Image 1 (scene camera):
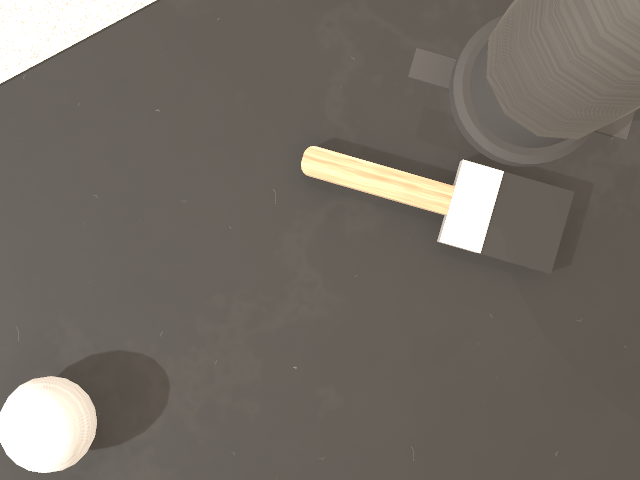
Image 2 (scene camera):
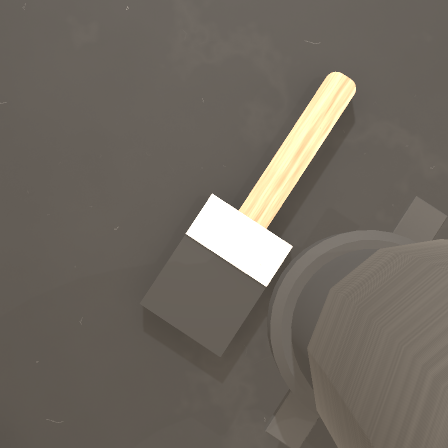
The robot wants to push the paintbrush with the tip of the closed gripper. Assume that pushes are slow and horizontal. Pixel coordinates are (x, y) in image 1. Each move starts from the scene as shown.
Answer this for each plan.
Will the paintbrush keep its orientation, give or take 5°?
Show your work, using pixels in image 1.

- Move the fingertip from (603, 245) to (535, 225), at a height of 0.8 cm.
Center of mass: (458, 203)
The line of the push goes through the center of mass.
That leaves almost no lever to turn it.
Answer: Yes

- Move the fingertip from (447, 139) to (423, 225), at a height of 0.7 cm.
Center of mass: (458, 203)
Looking along the push, its line passes 1.7 cm right of the center of mass.
Pushing on the right turns it counterclockwise.
Answer: No
